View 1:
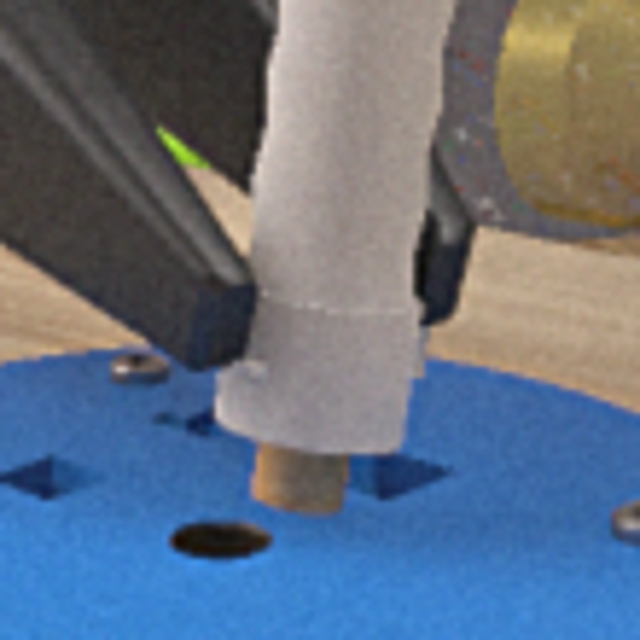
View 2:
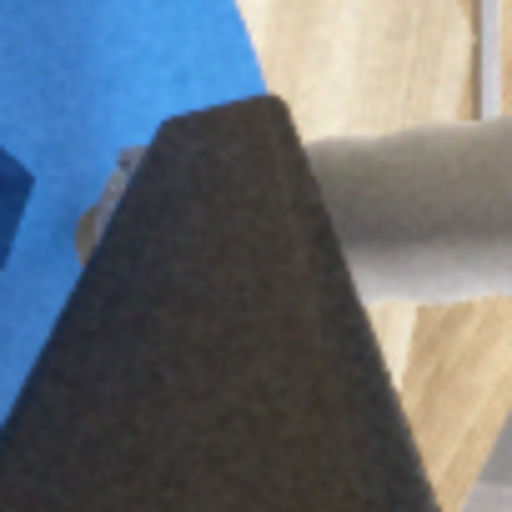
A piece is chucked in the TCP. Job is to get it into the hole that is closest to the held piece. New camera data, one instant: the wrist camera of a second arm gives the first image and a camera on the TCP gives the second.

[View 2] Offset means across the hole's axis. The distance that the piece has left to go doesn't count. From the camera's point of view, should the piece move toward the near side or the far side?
Toward the far side.

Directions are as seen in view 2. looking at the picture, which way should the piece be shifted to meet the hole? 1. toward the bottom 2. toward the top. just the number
1

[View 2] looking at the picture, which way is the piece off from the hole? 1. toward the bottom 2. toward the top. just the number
2

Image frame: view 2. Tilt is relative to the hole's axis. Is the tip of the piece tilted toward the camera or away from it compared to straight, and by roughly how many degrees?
Away from the camera, 9°

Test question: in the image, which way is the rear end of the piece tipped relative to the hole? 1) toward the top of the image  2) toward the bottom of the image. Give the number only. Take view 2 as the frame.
1

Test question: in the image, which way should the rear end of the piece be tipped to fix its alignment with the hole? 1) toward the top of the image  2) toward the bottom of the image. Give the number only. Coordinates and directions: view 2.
2

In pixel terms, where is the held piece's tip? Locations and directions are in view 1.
(297, 501)

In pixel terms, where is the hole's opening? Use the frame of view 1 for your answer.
(220, 539)

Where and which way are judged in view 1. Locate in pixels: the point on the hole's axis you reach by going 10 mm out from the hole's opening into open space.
(214, 401)

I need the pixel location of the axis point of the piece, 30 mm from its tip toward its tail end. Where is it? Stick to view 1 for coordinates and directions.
(356, 68)

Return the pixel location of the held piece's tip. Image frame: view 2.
(102, 243)

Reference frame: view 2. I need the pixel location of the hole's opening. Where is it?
(106, 297)

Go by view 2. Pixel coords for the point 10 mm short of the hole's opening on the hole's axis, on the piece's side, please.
(216, 307)

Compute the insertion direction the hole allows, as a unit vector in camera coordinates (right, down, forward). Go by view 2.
[-0.89, -0.03, 0.46]

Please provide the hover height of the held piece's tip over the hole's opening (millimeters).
2 mm

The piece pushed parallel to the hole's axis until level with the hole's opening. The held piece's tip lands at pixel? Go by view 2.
(82, 241)

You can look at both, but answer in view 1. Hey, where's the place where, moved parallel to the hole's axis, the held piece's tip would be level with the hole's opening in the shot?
(298, 527)

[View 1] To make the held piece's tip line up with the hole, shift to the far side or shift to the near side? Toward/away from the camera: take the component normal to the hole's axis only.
Near side

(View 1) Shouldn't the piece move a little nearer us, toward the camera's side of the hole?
Yes
